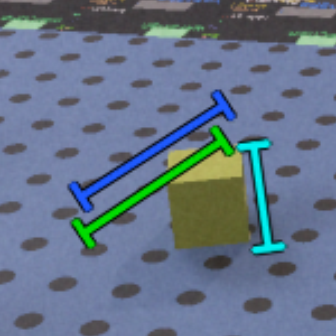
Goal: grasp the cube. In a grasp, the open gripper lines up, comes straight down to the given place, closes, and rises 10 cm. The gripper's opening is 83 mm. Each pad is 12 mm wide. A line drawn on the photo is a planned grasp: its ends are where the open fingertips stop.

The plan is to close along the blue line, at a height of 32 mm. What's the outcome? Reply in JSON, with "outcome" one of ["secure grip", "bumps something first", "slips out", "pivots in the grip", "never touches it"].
{"outcome": "never touches it"}
